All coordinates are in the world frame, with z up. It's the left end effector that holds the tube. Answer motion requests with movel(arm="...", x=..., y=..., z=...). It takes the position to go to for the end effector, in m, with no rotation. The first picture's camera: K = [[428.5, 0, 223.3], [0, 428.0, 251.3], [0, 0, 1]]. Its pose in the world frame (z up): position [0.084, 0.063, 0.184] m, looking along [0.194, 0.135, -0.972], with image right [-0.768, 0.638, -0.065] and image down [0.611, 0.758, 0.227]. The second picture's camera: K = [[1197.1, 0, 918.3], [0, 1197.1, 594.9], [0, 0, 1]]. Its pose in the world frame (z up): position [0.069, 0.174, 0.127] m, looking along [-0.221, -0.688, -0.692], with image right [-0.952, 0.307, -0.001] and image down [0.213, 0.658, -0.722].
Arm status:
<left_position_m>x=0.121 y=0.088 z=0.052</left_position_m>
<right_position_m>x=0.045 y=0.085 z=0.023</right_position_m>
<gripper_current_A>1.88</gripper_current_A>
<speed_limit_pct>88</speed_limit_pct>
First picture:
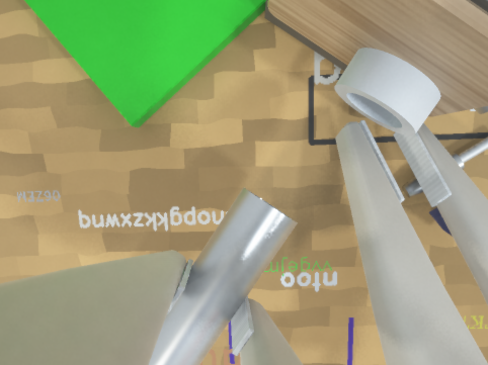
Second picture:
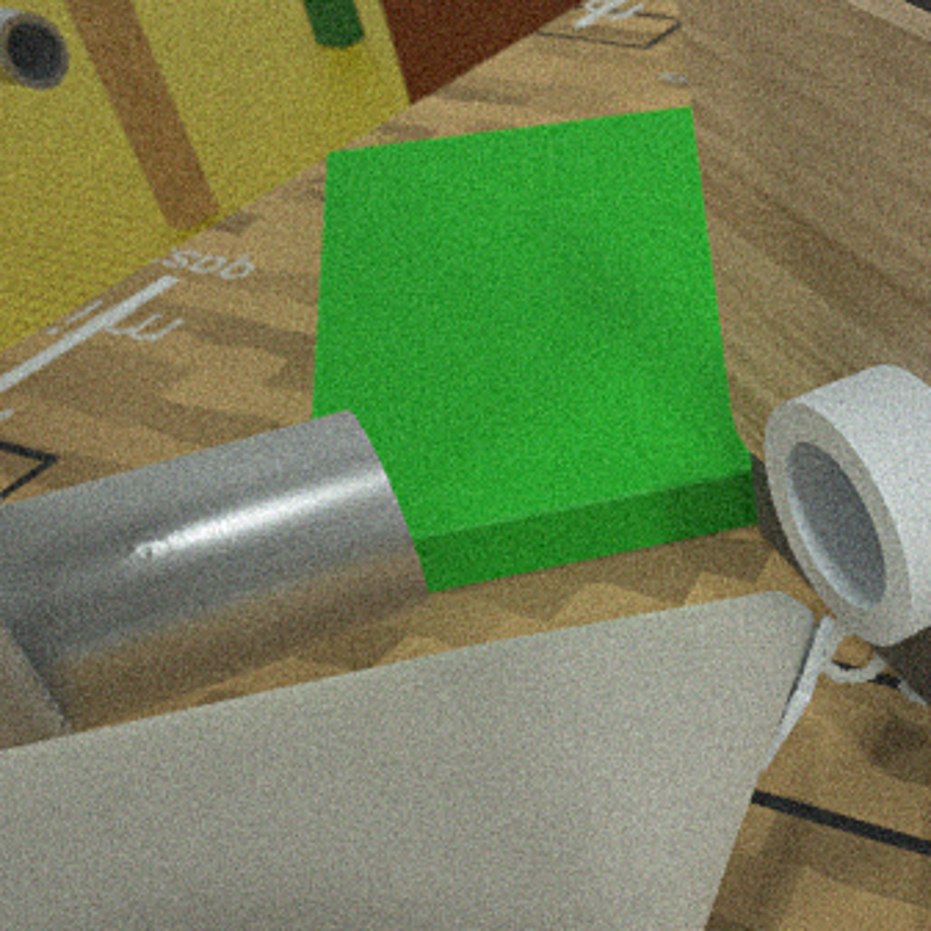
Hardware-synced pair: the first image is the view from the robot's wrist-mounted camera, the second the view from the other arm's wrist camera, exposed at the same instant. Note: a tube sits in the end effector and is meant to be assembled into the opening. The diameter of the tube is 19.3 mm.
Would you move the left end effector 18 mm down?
movel(arm="left", x=0.121, y=0.088, z=0.034)
